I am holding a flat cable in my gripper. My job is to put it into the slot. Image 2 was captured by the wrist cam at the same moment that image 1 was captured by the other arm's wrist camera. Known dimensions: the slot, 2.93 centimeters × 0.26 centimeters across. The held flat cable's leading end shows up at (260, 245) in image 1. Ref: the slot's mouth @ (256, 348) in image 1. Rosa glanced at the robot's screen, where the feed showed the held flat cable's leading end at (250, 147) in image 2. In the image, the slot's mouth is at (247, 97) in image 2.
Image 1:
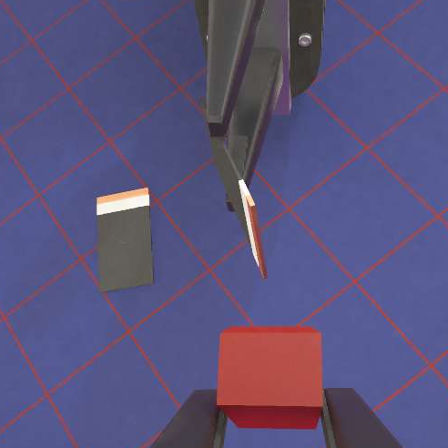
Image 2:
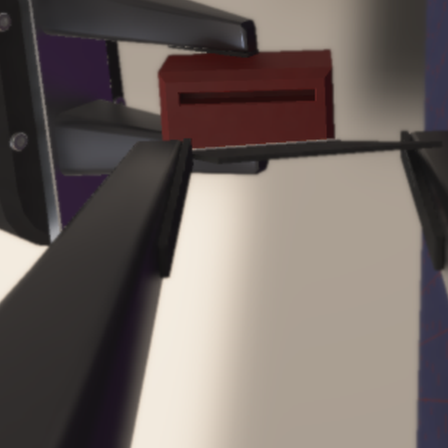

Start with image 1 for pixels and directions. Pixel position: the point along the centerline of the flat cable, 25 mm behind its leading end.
(233, 186)
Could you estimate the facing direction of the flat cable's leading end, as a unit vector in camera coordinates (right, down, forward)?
[0.30, 0.74, -0.61]
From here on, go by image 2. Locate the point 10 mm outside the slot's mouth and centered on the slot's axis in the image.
(243, 113)
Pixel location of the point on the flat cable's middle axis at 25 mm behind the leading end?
(282, 149)
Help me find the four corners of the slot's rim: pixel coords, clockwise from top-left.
(179, 93), (314, 89), (315, 101), (180, 104)
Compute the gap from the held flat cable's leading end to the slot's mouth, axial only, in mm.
28
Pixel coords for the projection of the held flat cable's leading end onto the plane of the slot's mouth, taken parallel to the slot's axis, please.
(260, 96)
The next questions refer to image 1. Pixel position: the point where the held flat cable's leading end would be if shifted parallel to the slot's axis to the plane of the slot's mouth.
(257, 351)
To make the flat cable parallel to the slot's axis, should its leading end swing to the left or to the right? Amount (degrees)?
19° left
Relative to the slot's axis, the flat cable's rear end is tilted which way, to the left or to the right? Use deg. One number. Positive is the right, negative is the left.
-19
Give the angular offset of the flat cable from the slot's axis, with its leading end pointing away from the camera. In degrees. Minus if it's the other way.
-18
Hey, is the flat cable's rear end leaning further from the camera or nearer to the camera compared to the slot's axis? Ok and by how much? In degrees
18° further
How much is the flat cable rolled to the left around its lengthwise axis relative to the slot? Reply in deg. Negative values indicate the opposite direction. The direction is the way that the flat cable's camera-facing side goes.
1
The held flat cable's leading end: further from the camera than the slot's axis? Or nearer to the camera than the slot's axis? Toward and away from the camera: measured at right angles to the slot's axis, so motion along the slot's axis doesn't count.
further
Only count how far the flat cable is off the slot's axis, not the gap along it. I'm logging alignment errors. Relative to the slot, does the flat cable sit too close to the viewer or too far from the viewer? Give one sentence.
It sits too far from the viewer.
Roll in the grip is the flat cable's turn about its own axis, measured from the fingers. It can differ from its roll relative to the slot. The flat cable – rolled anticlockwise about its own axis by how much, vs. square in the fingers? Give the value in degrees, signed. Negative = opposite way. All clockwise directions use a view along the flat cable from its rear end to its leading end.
2
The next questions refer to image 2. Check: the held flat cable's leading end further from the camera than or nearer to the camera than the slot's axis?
nearer
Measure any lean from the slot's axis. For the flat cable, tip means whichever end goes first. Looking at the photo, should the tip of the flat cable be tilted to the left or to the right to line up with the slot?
To the right.
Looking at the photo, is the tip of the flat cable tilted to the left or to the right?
To the left.
